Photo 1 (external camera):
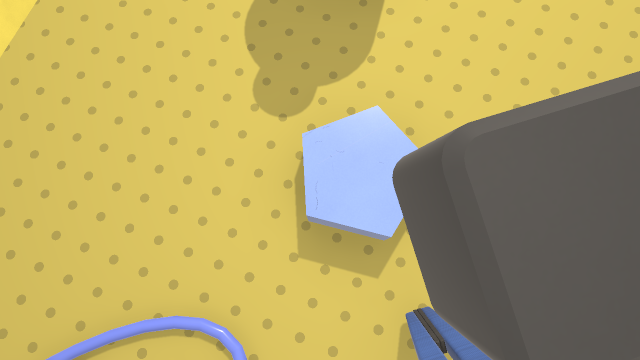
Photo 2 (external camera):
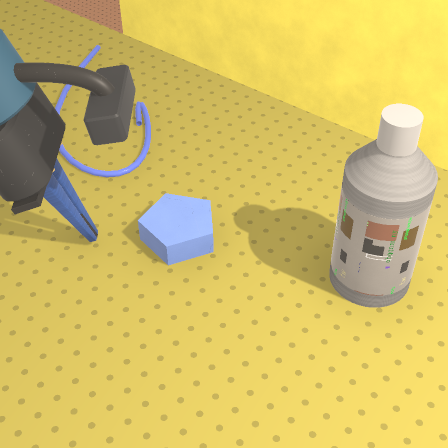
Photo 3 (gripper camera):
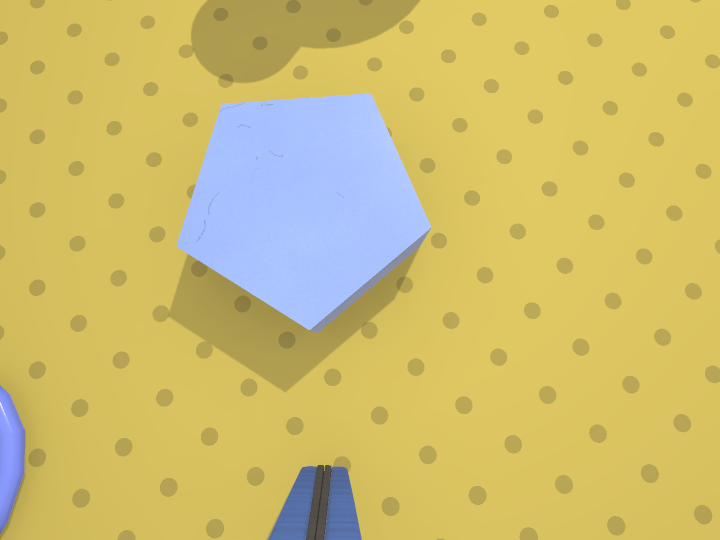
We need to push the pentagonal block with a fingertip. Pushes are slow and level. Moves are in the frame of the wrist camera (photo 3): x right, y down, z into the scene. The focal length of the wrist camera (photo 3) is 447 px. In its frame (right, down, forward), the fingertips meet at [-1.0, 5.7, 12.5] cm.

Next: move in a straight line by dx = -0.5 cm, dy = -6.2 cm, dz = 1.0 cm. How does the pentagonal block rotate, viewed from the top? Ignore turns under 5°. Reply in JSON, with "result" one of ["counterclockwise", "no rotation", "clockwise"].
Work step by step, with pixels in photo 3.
The push goes from [324, 474] to [309, 254].
In photo 3, it goes mostly up.
The center of mass is at [307, 210]. Projected to the push's height, it's at [309, 215].
The push's line passes through the center of mass.
Pushing up, through the center of mass, slides it with almost no turn.
Answer: {"result": "no rotation"}
